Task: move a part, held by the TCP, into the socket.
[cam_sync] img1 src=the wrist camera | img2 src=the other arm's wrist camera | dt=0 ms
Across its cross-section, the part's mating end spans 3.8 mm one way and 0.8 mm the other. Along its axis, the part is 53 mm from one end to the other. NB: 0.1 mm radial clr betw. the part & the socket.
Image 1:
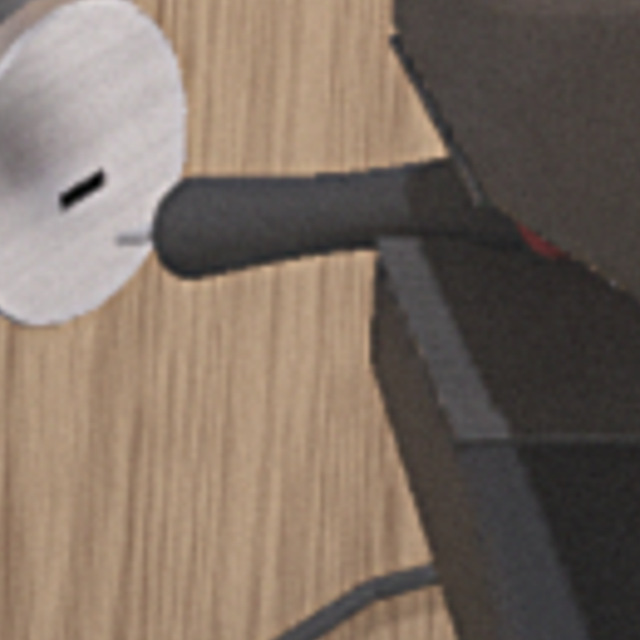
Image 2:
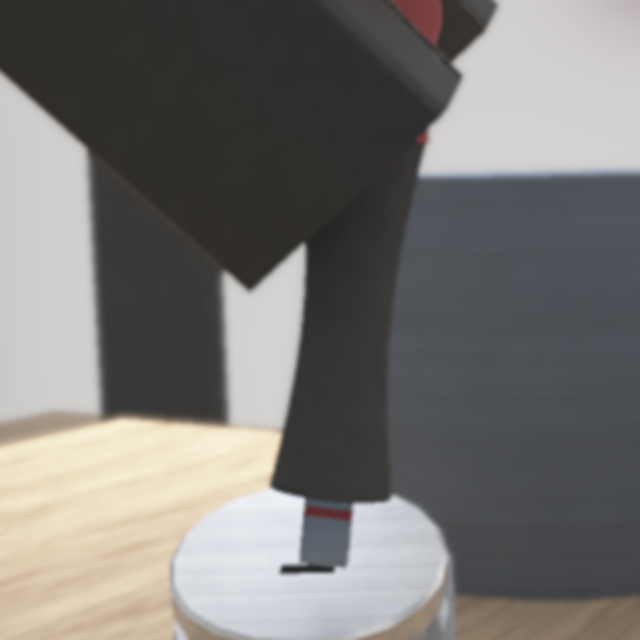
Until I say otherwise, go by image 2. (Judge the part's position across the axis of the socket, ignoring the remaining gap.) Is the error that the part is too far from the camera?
No

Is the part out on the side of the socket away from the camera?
No

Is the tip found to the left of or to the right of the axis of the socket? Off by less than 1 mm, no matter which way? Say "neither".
Right

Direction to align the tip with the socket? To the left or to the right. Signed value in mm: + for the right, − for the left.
-1.3

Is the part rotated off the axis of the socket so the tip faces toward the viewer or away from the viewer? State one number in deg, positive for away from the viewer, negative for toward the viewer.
-19

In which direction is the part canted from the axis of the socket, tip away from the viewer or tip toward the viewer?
Toward

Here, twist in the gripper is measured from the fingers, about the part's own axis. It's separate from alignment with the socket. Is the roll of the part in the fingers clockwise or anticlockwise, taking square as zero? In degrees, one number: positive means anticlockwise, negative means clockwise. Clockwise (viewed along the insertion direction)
-1

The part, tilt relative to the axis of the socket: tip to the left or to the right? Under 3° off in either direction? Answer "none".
Left

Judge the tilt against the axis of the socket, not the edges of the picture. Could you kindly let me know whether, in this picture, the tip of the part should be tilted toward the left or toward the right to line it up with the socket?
The tip should be tilted toward the right.
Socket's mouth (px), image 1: (82, 190)
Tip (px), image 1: (132, 234)
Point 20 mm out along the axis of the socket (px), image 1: (319, 275)
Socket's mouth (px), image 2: (307, 568)
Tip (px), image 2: (323, 564)
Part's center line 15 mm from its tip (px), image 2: (341, 372)
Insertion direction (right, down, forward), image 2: [0.00, 0.89, 0.45]
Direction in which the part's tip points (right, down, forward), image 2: [-0.10, 0.99, 0.12]
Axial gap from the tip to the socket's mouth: 2.7 mm
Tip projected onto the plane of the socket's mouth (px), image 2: (325, 592)
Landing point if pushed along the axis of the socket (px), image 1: (103, 223)

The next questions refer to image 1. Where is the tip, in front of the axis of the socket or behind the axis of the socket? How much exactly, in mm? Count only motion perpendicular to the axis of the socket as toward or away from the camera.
3.3 mm behind

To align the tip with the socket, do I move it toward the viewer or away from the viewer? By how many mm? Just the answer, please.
3.3 mm toward
